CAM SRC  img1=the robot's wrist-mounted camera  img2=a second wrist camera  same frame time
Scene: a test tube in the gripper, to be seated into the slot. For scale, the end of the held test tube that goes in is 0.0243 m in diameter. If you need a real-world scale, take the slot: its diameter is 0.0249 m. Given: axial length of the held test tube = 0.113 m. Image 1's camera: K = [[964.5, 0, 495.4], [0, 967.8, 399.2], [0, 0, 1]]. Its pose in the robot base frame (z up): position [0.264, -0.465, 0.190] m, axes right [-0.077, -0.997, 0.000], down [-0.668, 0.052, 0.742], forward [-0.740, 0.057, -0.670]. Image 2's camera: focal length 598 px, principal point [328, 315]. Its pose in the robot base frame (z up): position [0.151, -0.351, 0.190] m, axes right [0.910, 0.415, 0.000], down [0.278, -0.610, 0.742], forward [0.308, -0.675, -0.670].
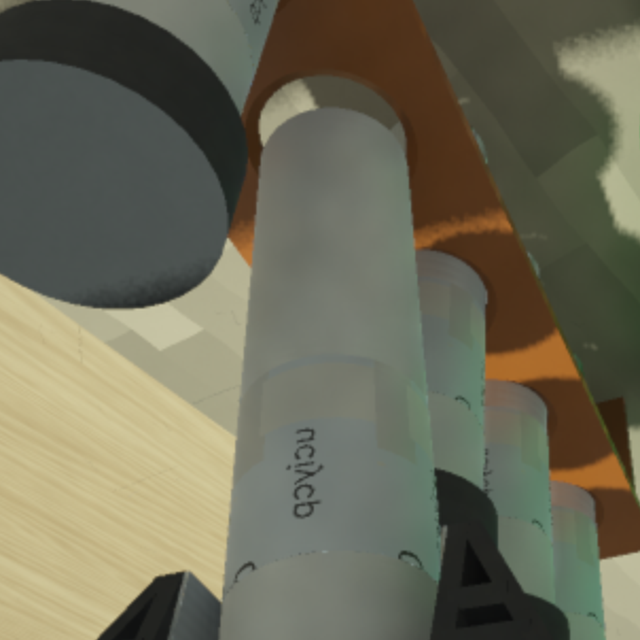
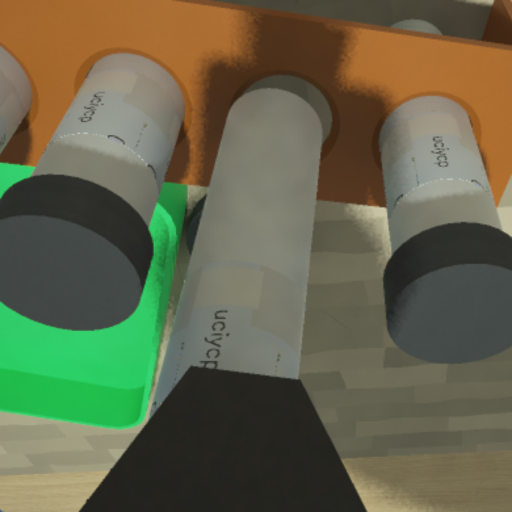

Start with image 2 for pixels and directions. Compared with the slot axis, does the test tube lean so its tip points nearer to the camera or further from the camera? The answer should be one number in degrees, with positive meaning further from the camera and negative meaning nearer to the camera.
-6
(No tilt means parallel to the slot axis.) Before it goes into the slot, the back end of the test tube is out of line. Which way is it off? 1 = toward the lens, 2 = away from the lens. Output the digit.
2
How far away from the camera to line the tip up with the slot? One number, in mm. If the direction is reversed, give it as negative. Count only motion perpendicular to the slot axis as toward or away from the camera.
0
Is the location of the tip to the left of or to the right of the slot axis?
left
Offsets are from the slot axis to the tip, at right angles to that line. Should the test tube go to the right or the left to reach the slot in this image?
The right
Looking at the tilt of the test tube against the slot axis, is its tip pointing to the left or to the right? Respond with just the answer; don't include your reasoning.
right
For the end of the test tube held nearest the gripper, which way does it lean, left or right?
left
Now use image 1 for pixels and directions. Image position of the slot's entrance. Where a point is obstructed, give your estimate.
[331, 148]
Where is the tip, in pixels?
[334, 169]
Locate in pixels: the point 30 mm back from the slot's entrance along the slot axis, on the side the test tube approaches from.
[308, 264]
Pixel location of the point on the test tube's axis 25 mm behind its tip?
[334, 266]
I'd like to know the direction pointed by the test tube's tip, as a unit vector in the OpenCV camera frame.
[-0.11, -0.74, 0.66]
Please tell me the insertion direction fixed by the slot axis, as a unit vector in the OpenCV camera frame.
[0.00, -0.74, 0.67]
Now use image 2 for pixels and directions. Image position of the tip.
[275, 129]
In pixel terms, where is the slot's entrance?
[283, 124]
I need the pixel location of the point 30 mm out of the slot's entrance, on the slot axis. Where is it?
[277, 194]
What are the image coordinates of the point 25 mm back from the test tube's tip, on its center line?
[263, 196]
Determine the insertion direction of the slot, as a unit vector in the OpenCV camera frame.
[0.00, -0.74, 0.67]
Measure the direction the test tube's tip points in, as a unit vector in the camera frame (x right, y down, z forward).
[0.06, -0.80, 0.60]
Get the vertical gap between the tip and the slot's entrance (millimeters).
3
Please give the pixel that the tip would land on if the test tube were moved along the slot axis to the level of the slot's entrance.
[275, 122]
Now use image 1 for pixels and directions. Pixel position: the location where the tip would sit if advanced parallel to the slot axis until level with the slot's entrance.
[336, 158]
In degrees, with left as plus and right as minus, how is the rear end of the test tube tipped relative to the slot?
-6°
